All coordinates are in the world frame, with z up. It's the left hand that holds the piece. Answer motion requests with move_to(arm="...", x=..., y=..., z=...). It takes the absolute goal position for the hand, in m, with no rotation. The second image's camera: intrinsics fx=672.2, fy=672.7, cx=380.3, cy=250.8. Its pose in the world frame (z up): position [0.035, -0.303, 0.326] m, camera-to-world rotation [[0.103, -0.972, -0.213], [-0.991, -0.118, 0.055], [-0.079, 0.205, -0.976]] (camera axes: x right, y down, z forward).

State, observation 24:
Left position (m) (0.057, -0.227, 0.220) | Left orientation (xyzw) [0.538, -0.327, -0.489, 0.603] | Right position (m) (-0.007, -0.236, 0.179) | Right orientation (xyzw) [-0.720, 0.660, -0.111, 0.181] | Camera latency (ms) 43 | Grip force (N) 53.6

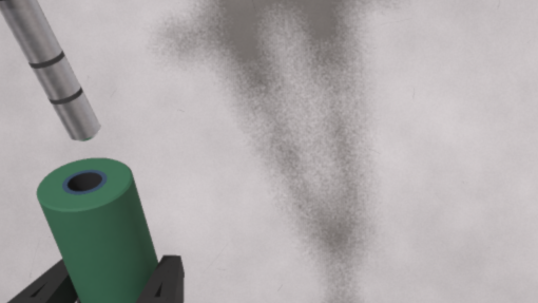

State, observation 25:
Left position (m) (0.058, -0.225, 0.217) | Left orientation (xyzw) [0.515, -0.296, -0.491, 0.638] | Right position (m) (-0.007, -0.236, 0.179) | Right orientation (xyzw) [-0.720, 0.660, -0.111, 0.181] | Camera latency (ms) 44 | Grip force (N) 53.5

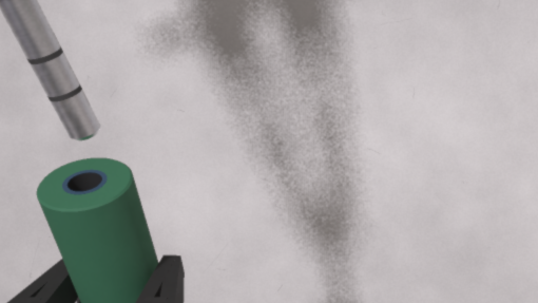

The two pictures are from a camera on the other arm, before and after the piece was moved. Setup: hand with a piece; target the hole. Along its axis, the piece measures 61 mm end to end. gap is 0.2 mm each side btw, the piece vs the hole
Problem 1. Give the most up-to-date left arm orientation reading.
[0.515, -0.296, -0.491, 0.638]
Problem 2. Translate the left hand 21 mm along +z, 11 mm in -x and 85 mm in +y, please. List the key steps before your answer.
Now at (0.058, -0.225, 0.217)
Move by (-0.011, 0.085, 0.021)
x: 0.058 - 0.011 = 0.047
y: -0.225 + 0.085 = -0.140
z: 0.217 + 0.021 = 0.238
Answer: move_to(arm="left", x=0.047, y=-0.140, z=0.238)
